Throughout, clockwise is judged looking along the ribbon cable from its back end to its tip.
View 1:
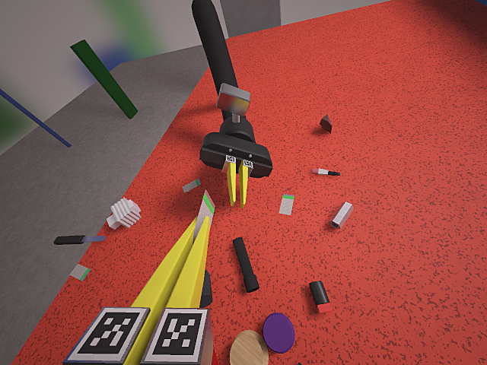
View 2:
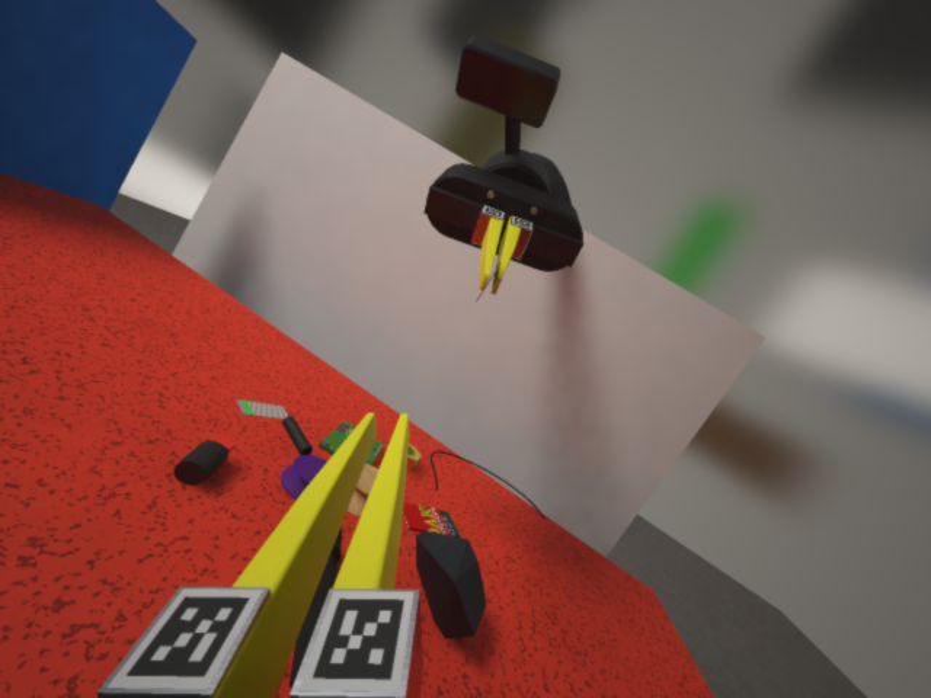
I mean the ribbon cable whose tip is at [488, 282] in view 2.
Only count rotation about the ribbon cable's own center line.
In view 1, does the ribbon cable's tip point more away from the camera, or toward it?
Away
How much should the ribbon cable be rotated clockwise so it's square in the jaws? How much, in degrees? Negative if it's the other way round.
13.2
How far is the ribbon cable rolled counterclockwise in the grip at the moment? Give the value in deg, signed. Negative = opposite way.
13.2
